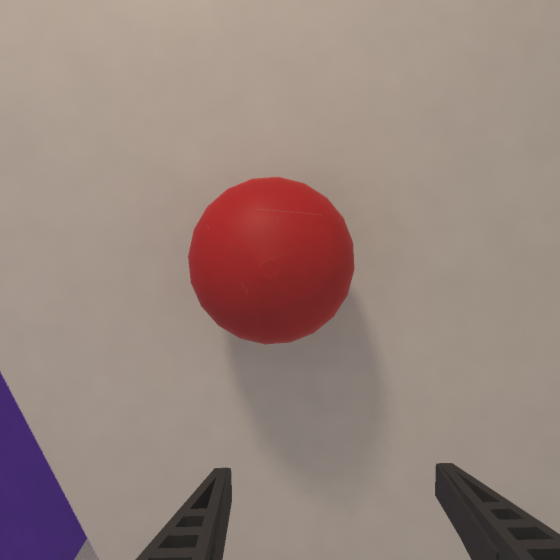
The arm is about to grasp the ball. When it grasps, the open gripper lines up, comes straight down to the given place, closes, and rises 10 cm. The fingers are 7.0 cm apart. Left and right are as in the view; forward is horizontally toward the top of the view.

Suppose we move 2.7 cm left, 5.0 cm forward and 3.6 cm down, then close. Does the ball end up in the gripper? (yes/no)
no

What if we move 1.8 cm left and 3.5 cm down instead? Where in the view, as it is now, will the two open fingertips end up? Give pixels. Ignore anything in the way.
[198, 433] and [362, 429]

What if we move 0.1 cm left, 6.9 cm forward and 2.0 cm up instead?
[217, 296] and [471, 291]
